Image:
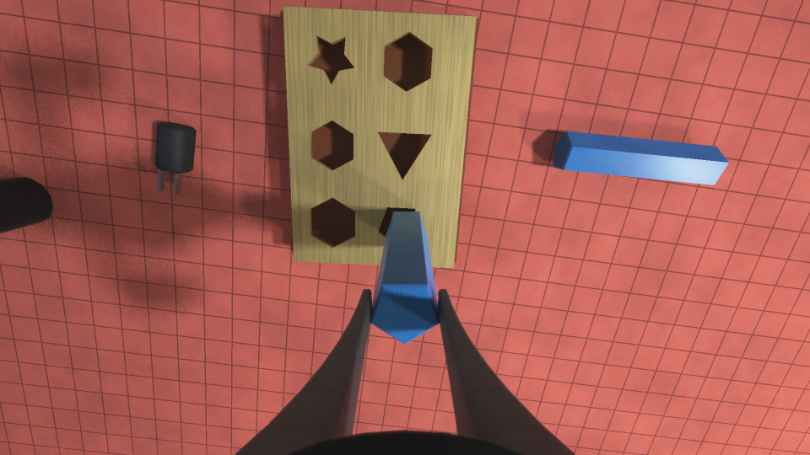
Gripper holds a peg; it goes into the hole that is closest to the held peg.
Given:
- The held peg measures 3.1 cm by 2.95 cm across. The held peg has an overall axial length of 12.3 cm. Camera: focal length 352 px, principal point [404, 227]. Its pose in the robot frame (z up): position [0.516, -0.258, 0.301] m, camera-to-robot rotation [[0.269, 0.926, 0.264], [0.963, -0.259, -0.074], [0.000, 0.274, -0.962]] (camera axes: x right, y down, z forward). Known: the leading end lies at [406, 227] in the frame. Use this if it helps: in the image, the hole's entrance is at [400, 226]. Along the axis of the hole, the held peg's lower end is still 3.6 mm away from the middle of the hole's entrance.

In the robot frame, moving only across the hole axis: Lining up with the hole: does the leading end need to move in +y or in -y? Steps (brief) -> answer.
Move right ≈ -4.8 mm, along [0.29, 0.96, 0.00]
Move away from the camera ≈ -0.2 mm, along [0.96, -0.29, 0.00]
y: -4.8 × 0.96 + -0.2 × -0.29 = -4.6 mm
Answer: -y
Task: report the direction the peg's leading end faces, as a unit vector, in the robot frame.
[-0.02, 0.02, -1.00]
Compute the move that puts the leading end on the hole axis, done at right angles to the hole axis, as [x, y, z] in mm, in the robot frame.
[-1.5, -4.5, 0.0]
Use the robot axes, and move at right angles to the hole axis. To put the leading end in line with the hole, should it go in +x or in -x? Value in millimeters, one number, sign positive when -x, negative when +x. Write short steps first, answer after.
Move right ≈ -4.8 mm, along [0.29, 0.96, 0.00]
Move away from the camera ≈ -0.2 mm, along [0.96, -0.29, 0.00]
x: -4.8 × 0.29 + -0.2 × 0.96 = -1.6 mm
Answer: 1.6
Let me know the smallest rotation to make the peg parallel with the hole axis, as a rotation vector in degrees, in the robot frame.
[-1, -1, 0]
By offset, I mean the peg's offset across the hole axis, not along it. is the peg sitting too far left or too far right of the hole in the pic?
too far right
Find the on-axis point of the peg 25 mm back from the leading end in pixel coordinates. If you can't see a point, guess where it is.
[406, 238]
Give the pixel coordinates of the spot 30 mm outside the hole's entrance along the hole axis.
[399, 238]
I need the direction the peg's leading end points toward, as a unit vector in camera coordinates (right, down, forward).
[0.01, -0.30, 0.96]
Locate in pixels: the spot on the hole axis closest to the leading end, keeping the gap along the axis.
[400, 227]
